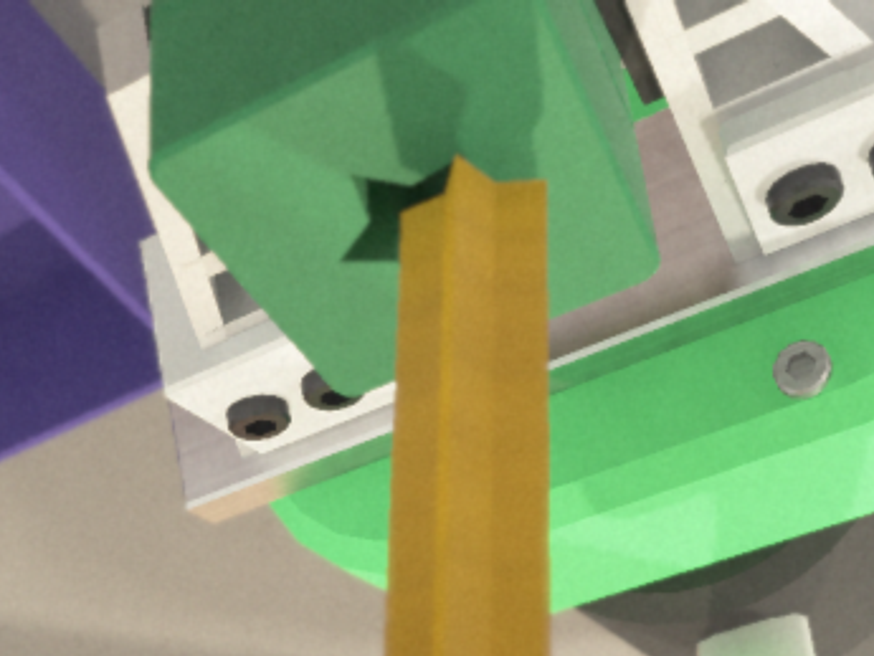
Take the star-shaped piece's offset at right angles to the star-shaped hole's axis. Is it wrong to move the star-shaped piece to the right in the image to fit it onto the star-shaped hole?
Yes
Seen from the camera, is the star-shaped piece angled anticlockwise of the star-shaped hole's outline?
No
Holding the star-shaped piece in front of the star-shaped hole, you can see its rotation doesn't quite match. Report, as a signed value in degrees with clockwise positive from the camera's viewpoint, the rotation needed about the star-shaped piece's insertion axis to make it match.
-26 degrees
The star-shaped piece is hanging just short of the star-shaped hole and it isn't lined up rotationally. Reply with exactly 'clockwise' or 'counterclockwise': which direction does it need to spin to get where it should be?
counterclockwise
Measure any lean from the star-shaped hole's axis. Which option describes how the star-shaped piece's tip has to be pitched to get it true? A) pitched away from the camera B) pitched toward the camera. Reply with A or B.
A
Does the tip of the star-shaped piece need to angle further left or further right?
Further left
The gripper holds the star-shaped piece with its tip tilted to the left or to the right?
The tip is tilted to the right.
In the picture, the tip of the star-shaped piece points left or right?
right
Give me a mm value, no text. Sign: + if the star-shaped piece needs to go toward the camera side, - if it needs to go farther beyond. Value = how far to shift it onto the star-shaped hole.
-2.9
